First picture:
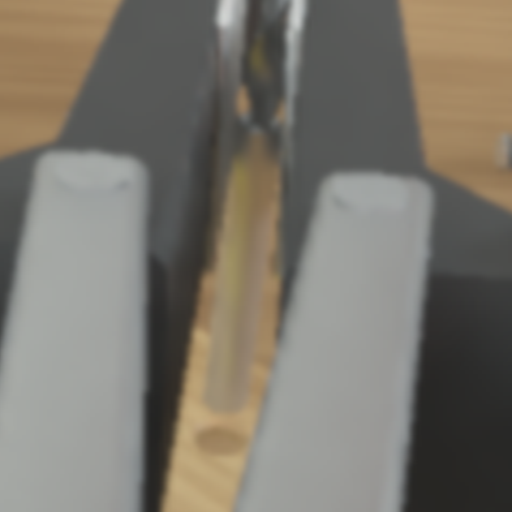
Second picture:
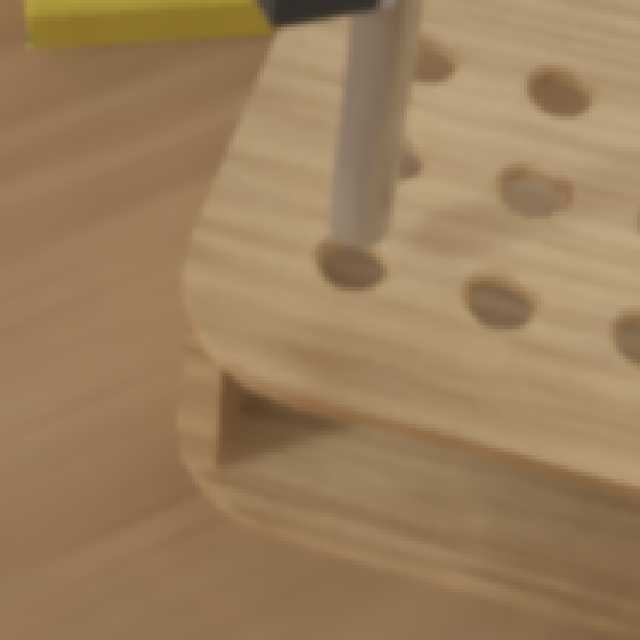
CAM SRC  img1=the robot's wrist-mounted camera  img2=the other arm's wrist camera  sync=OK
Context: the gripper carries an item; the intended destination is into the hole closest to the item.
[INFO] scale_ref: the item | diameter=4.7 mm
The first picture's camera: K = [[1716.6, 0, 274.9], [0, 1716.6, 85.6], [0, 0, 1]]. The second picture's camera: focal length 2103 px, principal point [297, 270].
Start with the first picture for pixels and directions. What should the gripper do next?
It's lined up and straight, so slide it straight in.
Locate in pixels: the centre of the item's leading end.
[224, 404]
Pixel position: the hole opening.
[219, 438]
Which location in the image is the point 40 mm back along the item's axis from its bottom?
[269, 44]
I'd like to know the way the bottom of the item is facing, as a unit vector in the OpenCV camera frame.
[-0.11, 0.90, 0.42]
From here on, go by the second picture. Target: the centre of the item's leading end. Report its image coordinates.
[358, 227]
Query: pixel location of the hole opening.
[354, 260]
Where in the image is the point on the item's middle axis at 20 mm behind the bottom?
[384, 31]
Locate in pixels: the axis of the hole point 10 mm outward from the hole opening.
[366, 171]
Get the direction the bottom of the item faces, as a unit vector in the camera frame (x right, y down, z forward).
[-0.06, 0.63, 0.77]
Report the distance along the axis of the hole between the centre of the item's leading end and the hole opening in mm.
4.1 mm
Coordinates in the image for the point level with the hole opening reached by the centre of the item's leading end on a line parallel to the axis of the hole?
[353, 262]
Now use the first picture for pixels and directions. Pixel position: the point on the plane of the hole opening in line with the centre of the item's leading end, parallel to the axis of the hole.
[220, 437]
